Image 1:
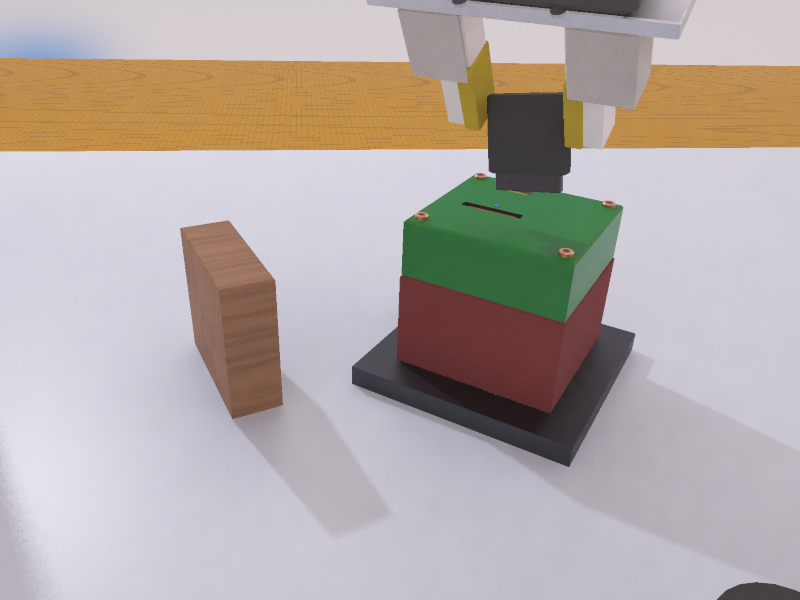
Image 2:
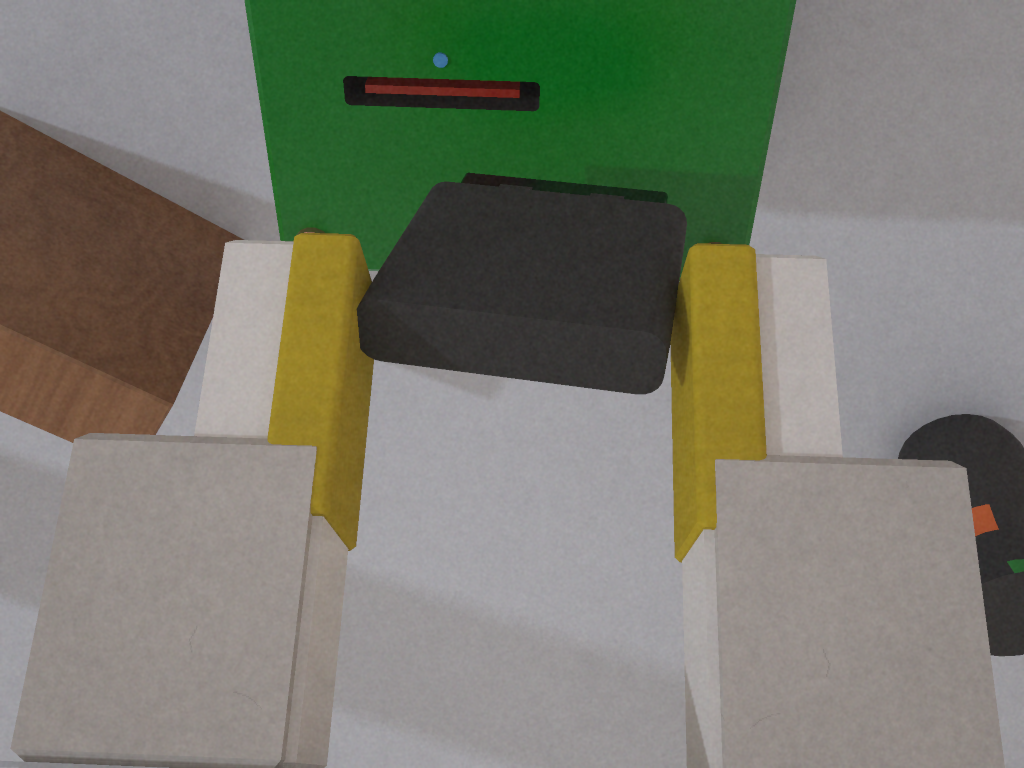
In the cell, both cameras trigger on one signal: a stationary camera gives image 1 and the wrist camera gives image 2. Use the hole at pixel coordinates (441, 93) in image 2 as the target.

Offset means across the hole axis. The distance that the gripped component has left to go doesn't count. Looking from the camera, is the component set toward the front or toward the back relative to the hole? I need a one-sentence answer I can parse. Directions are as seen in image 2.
It is set toward the back.
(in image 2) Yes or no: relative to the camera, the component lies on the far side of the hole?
Yes
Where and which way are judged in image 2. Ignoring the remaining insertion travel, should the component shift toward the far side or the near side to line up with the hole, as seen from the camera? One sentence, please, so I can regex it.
It should shift toward the near side.
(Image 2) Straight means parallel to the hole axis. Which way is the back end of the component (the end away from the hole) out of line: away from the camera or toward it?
Toward it
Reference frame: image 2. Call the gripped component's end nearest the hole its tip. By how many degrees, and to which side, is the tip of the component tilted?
10° to the right
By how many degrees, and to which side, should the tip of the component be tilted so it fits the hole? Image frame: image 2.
10° to the left
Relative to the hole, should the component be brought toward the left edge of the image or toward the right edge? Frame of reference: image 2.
It should be brought toward the left edge.
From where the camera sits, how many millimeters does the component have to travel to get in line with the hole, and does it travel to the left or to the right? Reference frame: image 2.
18.2 mm, to the left
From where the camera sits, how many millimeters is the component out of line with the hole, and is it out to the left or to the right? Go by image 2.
18.2 mm, to the right
